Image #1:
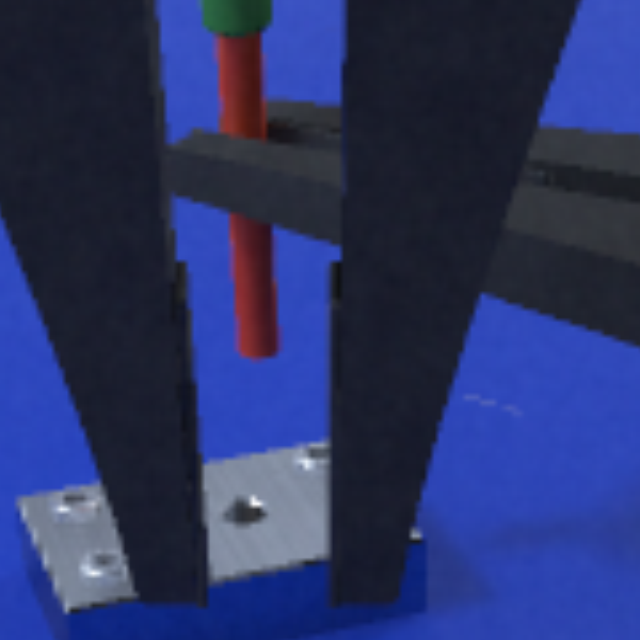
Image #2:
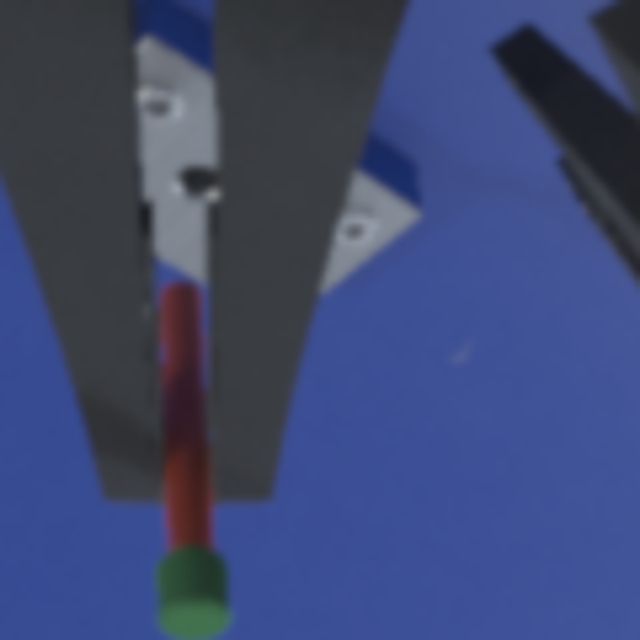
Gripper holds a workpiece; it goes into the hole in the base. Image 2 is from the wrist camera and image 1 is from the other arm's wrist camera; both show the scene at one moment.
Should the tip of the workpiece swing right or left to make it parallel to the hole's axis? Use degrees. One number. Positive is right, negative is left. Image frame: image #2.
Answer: +3
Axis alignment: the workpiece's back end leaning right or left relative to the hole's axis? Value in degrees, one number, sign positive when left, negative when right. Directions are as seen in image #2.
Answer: -3
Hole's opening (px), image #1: (243, 511)
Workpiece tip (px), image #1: (259, 349)
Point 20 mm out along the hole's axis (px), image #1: (235, 341)
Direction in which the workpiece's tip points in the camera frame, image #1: [0.04, 0.80, 0.60]
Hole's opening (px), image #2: (198, 182)
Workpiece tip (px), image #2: (181, 294)
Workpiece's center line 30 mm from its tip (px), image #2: (190, 533)
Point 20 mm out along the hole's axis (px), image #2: (195, 315)
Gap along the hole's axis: 18.9 mm
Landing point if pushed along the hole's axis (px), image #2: (184, 170)
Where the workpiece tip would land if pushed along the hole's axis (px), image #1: (265, 509)
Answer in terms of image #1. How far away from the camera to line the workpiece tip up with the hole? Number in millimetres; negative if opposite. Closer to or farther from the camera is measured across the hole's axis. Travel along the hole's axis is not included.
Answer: -0.2
